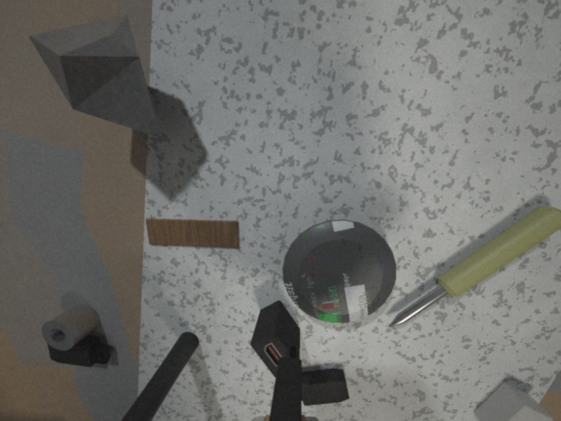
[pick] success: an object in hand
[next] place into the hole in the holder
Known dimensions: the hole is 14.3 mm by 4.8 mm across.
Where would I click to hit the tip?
x=291, y=360
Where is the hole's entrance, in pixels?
x=274, y=356
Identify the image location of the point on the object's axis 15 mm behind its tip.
x=288, y=390
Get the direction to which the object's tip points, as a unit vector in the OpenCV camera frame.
[0.09, -0.09, 0.99]
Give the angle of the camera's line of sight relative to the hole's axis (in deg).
47
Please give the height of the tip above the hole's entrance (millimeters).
11.2
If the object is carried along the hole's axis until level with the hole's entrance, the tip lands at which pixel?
x=292, y=340
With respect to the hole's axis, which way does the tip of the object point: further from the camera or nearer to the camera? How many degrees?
8° further
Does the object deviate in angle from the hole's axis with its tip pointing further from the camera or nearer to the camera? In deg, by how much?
8° further
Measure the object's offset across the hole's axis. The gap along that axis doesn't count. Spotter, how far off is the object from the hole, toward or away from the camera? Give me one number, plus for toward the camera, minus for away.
+10.8 mm
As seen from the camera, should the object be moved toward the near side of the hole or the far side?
far
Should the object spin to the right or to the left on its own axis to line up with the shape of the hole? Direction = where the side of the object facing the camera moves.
left
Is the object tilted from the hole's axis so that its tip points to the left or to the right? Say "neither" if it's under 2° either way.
neither
